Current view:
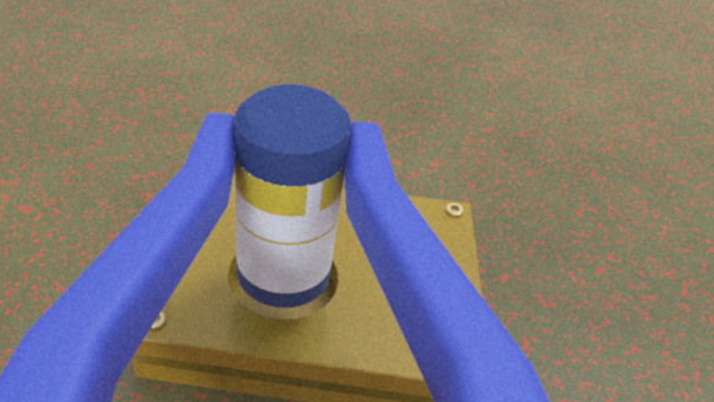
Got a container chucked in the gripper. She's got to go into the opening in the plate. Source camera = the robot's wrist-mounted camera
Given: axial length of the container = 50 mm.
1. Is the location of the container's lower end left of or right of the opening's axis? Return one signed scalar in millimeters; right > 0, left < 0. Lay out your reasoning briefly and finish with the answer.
Lower end at x=282, y=276, opening at x=283, y=274
Gap along the axis ≈ 8.0 mm
Pushed straight in, it lands at x=281, y=296
Its miss has a component of 0.4 px left
Scale that way ≈ 3.77 px/mm
Offset = 0.4 / 3.77 = 0.1 mm
Final answer: -0.1

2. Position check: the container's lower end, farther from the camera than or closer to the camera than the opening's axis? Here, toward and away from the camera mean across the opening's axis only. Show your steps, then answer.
Lower end at x=282, y=276, opening at x=283, y=274
Gap along the axis ≈ 8.0 mm
Pushed straight in, it lands at x=281, y=296
Its miss has a component of 21.9 px closer to the camera
Scale that way ≈ 2.89 px/mm
Offset = 21.9 / 2.89 = 7.6 mm
Final answer: Closer

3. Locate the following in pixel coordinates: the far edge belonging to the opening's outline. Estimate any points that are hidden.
x=285, y=235

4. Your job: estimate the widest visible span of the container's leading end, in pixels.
76 px

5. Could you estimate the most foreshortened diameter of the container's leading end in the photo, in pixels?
57 px

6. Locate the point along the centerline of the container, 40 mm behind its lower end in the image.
x=290, y=149

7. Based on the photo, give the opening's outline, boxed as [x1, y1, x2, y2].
[228, 235, 338, 319]

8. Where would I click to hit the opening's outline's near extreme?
x=280, y=319

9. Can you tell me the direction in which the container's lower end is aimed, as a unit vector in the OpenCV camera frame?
[-0.04, 0.74, 0.68]

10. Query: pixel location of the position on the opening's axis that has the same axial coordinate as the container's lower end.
x=284, y=254

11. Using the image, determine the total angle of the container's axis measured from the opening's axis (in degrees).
0°
